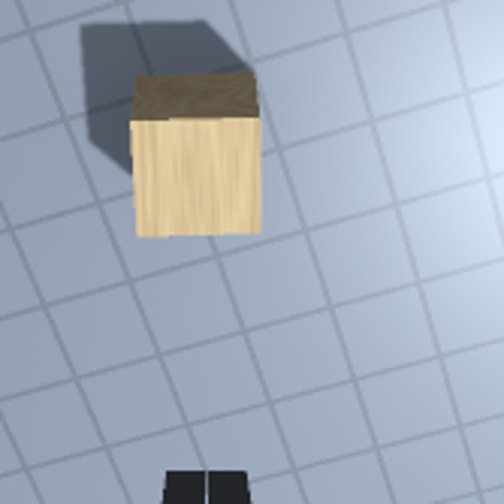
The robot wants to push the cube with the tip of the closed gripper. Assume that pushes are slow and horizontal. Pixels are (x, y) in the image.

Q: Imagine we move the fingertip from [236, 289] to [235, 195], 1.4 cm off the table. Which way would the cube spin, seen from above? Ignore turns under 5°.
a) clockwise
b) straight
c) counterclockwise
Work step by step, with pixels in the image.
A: In the image, it goes mostly up.
The center of mass is at [197, 153].
The push's line passes right of the center of mass.
Pushing up, right of the center of mass, turns it counterclockwise.
Answer: c
